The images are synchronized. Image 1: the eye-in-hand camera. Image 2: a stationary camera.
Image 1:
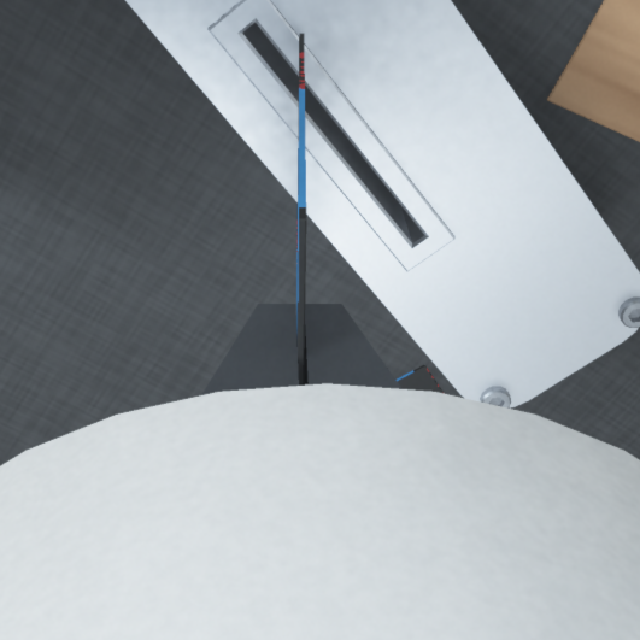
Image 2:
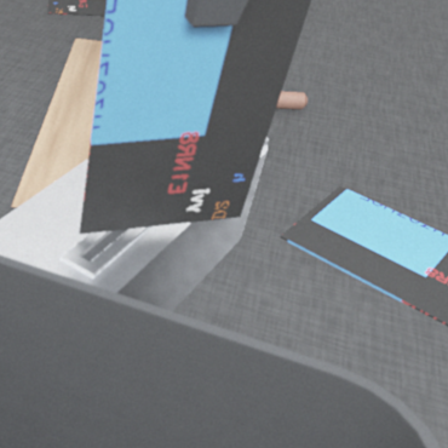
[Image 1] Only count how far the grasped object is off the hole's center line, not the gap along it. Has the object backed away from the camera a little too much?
Yes

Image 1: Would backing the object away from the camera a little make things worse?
Yes

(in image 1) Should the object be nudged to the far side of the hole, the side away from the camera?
No

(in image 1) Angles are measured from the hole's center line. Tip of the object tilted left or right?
Right

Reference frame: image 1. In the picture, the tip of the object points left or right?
right

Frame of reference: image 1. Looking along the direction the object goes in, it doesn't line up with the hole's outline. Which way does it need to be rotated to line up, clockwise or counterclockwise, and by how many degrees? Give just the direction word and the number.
counterclockwise 38.6

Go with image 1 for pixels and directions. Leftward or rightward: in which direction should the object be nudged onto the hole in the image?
Rightward

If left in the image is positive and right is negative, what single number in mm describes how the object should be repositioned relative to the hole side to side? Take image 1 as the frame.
-8.5 mm

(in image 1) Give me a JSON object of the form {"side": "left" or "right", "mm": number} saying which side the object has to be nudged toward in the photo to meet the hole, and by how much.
{"side": "right", "mm": 8.5}
